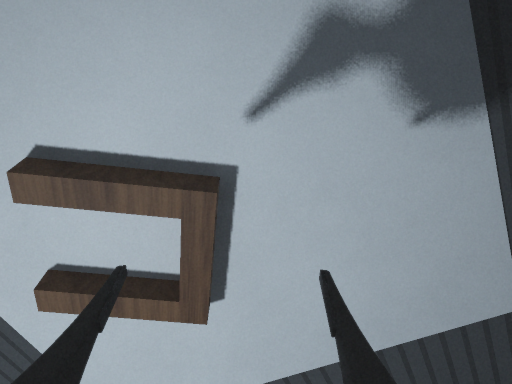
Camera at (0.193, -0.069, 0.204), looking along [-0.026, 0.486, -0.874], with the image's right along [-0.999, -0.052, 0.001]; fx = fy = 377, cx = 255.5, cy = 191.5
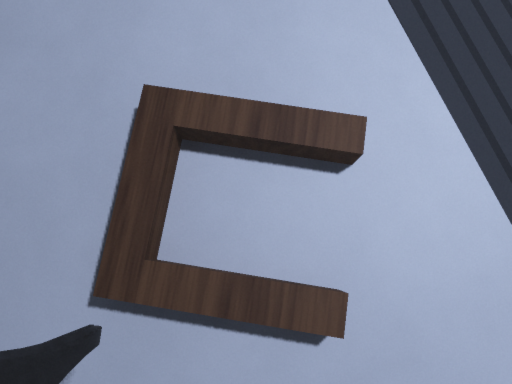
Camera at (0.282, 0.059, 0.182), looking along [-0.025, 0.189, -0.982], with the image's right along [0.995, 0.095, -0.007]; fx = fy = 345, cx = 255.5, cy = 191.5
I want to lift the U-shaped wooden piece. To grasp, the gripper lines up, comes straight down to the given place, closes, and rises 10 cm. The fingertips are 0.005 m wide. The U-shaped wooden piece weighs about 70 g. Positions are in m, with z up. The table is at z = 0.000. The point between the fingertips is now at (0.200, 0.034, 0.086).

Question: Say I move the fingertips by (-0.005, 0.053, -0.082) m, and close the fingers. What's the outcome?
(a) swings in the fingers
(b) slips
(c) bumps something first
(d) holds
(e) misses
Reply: d

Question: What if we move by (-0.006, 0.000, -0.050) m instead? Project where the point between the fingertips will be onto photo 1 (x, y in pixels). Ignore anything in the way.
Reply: (241, 207)

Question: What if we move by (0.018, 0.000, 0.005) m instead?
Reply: (176, 278)

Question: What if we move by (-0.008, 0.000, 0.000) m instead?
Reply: (242, 272)

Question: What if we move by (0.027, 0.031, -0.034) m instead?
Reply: (176, 271)
